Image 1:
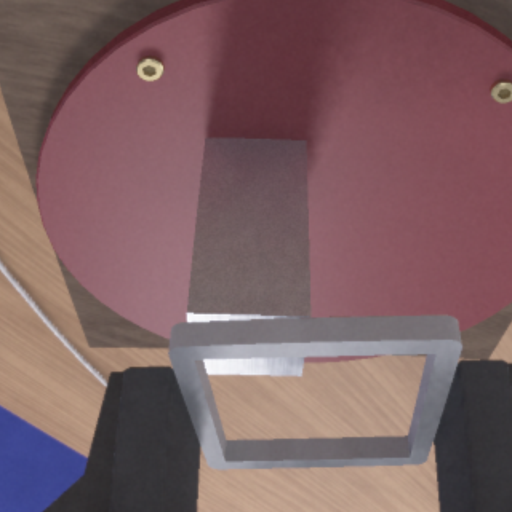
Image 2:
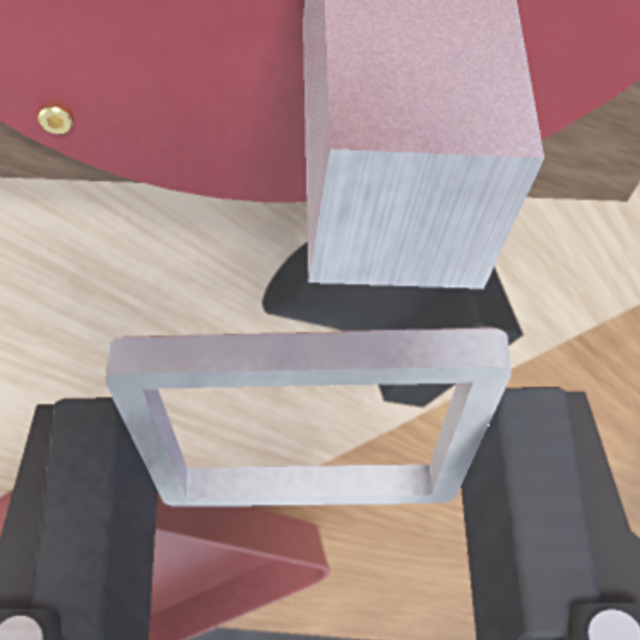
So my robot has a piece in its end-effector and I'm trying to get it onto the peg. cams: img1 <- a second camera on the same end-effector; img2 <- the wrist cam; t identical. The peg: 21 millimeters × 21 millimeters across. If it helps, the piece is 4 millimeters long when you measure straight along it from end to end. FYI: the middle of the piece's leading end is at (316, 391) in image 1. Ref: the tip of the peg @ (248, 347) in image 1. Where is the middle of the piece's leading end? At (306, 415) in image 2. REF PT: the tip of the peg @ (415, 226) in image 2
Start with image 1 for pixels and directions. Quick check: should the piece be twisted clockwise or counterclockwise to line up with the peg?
clockwise
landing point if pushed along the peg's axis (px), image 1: (314, 305)
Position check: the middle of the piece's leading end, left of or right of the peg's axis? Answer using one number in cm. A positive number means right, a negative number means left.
1.13
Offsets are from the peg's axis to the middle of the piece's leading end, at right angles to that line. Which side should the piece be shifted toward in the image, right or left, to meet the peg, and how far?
Left, 11.3 mm
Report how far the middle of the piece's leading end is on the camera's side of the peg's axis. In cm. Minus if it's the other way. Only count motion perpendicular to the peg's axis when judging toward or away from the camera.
1.36
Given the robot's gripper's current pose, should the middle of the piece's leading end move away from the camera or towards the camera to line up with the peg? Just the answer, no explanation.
away
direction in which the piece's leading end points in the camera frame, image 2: [0.01, -0.93, 0.37]
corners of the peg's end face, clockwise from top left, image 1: (186, 313), (311, 317), (301, 376), (194, 373)
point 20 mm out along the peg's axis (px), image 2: (429, 386)
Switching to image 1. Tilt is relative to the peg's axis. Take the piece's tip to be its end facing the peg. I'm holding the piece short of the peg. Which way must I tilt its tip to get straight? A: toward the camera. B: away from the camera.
A
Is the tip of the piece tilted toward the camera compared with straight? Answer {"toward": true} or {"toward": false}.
{"toward": false}
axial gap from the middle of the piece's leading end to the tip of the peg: 1.60 cm
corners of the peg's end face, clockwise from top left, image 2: (330, 149), (544, 158), (483, 288), (308, 282)
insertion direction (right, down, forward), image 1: [0.01, -0.91, 0.42]
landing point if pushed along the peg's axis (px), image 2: (304, 300)
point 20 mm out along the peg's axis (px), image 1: (245, 448)
